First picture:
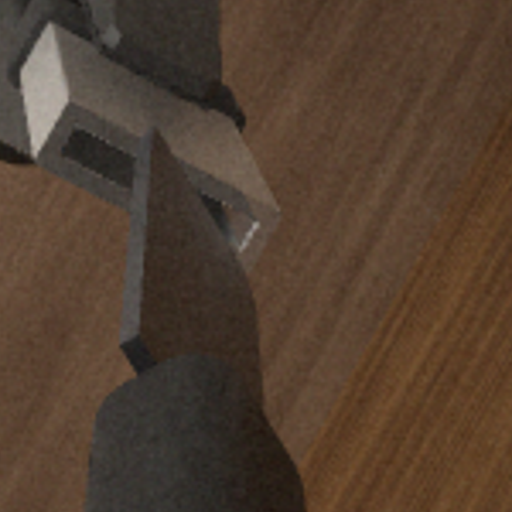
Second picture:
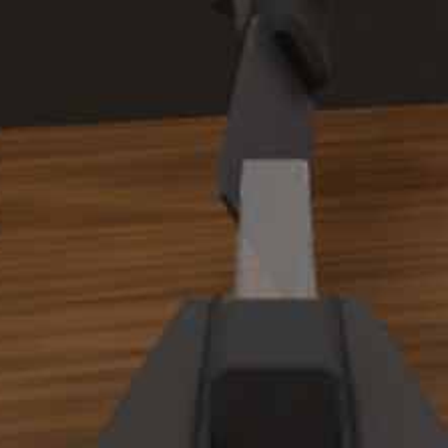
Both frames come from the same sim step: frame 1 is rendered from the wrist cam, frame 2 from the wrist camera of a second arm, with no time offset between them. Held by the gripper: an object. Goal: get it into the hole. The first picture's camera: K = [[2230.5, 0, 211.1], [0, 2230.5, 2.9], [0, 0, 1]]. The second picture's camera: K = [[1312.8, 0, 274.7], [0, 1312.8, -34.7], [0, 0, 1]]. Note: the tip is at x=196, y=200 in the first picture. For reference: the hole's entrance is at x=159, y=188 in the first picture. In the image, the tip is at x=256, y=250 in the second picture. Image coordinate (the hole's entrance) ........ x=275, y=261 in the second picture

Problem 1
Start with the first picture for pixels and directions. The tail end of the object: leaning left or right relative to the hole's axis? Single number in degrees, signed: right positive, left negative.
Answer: -6
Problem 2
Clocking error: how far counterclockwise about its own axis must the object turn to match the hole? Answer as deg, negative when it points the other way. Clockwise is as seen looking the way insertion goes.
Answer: +29
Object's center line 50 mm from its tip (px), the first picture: x=198, y=390
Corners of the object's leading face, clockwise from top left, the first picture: x=148, y=129, x=155, y=125, x=244, y=271, x=237, y=275
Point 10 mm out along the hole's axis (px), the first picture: x=169, y=217
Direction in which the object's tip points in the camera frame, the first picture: [-0.01, -0.21, 0.98]
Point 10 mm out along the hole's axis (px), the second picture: x=275, y=227
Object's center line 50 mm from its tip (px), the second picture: x=279, y=92
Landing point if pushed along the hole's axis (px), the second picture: x=255, y=278
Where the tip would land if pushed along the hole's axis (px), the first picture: x=188, y=178
